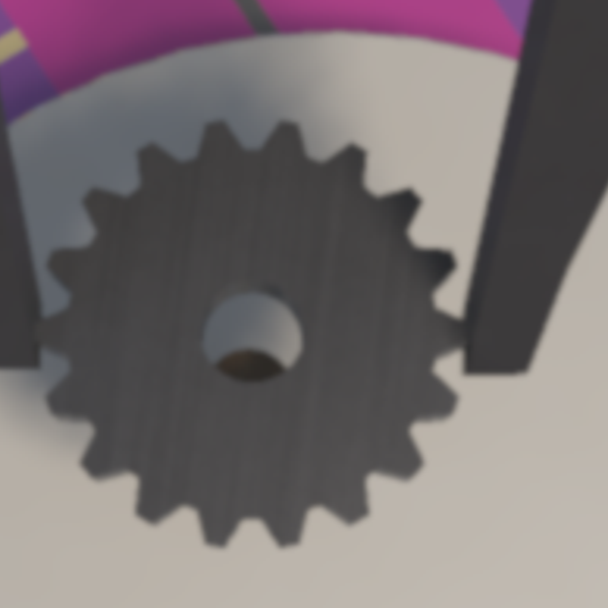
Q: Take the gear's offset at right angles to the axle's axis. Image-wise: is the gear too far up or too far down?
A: Too far up
